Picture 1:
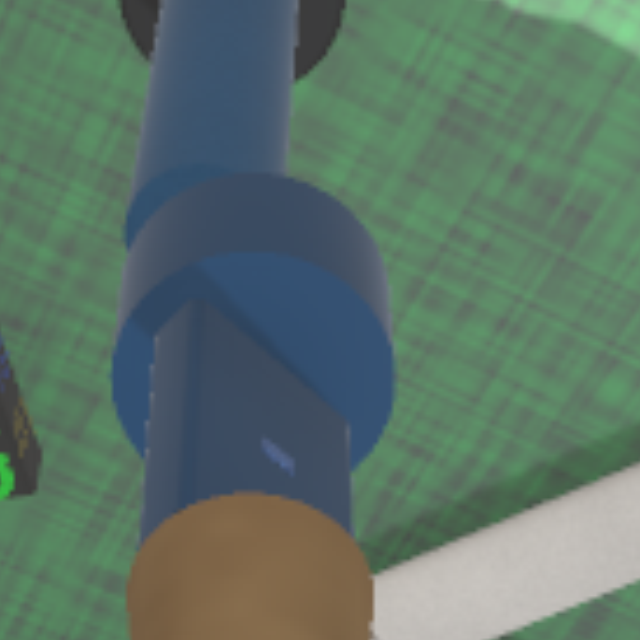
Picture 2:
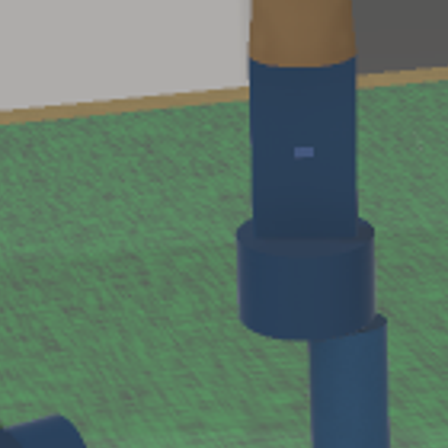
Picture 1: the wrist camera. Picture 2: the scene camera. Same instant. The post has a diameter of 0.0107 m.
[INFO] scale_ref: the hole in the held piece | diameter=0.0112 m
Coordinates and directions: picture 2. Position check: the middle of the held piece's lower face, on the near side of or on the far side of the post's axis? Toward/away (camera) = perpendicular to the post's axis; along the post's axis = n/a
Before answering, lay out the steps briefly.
Picture 2: leading end at [306, 315], post at [346, 321]
Picture 1: leading end at [254, 298], post at [203, 237]
Let g be the gap along the axis, d the offset away from picture 2's camera, and s the offset to the right in picture 2
s ≈ -5.3 mm
In picture 2 it looks 0.9 mm out along the axis: 0.95 g + 0.32 d = 0.9
In picture 1 it looks 4.0 mm across the axis (right is positive): -0.59 d - 0.81 s = 4.0
Solving: g = 0.8 mm, d = 0.5 mm
Answer: far side
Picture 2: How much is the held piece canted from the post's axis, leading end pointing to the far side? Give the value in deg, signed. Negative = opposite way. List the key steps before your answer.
If it were straight, the held piece would be seen about 72° from end-on
It's seen about 68° from end-on
Its rear end leans 72 - 68 = 4° to the near side, so its leading end points to the far side
Answer: 4
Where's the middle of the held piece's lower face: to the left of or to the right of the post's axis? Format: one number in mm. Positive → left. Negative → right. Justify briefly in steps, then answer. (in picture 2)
Leading end at [306, 315], post at [346, 321]
Gap along the axis ≈ 0.8 mm
Pushed straight on, it lands at [306, 321]
Its miss has a component of 39.9 px left
Scale that way ≈ 7.47 px/mm
Offset = 39.9 / 7.47 = 5.3 mm
Answer: 5.3
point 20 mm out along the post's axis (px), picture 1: [184, 401]
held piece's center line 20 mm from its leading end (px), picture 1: [252, 448]
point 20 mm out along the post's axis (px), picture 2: [342, 176]
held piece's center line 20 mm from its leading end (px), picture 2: [304, 174]
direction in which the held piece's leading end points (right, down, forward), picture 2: [0.02, 0.95, 0.31]
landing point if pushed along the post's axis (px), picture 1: [255, 292]
